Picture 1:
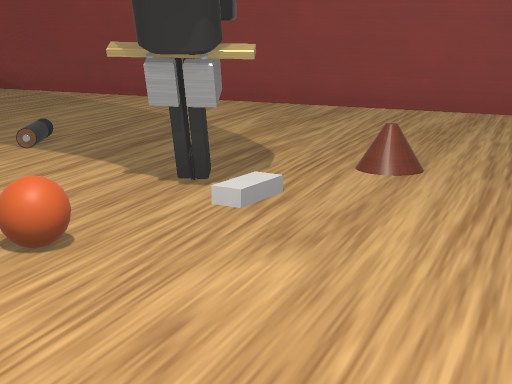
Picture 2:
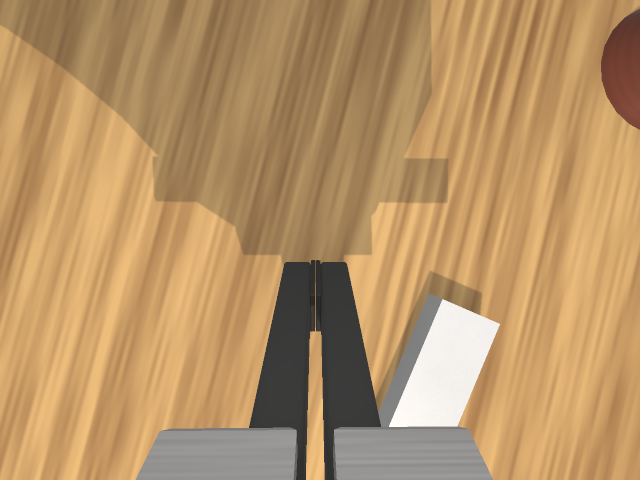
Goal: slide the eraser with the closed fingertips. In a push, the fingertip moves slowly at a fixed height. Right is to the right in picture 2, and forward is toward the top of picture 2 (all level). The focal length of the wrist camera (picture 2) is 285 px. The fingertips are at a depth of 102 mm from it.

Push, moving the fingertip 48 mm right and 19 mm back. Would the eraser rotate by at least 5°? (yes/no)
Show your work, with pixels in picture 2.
The push goes from [315, 276] to [449, 329].
In picture 2, it goes mostly right.
The center of mass is at [433, 376].
The push's line passes above the center of mass.
Pushing right, above the center of mass, turns it clockwise.
Answer: yes
